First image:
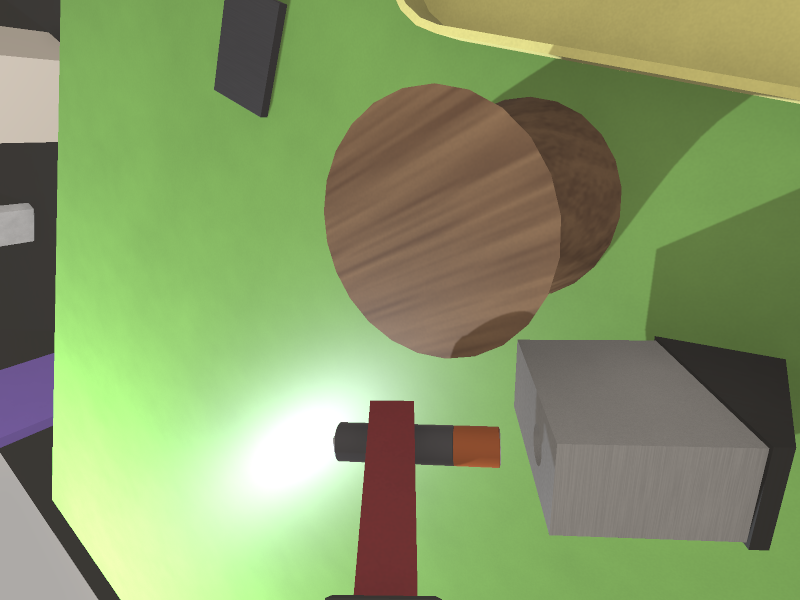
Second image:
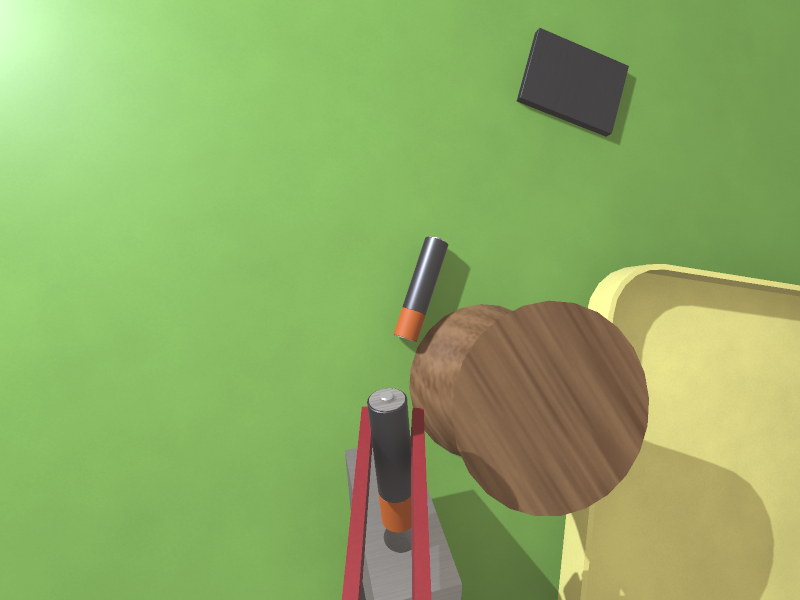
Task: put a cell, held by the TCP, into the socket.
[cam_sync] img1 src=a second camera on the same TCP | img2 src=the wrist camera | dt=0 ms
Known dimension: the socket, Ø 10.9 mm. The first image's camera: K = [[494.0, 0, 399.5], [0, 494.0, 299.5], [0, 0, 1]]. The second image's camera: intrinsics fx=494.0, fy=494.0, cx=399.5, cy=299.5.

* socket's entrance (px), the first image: (537, 444)
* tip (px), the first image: (500, 447)
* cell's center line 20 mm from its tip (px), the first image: (424, 444)
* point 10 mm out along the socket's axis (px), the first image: (498, 443)
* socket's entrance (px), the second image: (401, 536)
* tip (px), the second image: (399, 518)
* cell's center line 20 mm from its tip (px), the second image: (394, 468)
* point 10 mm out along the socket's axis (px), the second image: (400, 515)
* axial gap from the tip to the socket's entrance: 9.7 mm
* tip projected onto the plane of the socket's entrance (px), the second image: (399, 538)
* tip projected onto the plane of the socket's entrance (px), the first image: (537, 447)

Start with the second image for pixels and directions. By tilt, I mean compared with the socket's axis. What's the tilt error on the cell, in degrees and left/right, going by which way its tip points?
3.0° right

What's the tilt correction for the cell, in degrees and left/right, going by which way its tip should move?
3.0° left

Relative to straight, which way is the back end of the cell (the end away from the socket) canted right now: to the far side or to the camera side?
Far side

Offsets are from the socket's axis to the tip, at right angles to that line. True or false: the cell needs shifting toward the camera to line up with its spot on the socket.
False

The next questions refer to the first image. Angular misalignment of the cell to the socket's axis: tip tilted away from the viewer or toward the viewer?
toward

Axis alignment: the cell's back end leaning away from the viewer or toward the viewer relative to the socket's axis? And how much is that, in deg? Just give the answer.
away, 4.7 degrees
